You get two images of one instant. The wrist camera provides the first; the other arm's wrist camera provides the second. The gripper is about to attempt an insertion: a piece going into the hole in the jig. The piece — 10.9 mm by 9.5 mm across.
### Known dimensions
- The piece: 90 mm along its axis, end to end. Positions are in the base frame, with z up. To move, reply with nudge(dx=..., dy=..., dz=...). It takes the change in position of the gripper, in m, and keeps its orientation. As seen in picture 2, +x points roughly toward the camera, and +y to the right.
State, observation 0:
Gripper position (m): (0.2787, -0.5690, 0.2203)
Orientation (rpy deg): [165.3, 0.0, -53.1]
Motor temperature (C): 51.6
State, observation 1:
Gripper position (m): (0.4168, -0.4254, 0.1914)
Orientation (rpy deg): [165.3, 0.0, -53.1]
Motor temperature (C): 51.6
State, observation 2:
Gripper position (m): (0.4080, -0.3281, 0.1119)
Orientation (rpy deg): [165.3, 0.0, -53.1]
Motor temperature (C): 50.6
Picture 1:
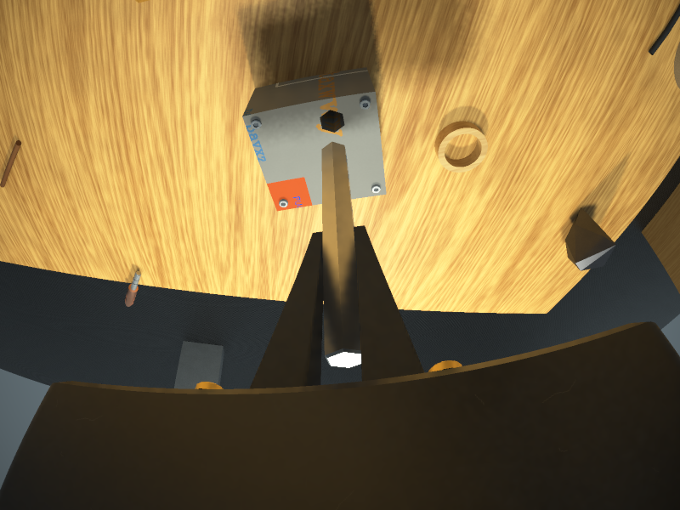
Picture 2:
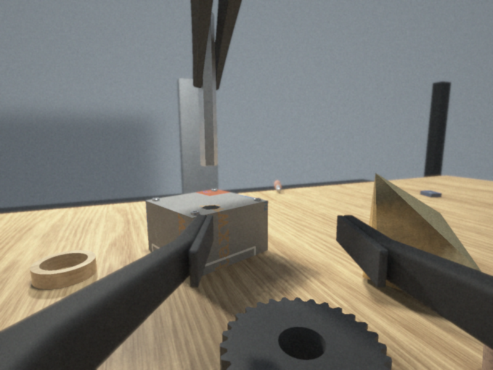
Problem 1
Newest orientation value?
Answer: [165.3, 0.0, -53.1]
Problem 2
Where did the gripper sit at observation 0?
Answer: (0.2787, -0.5690, 0.2203)
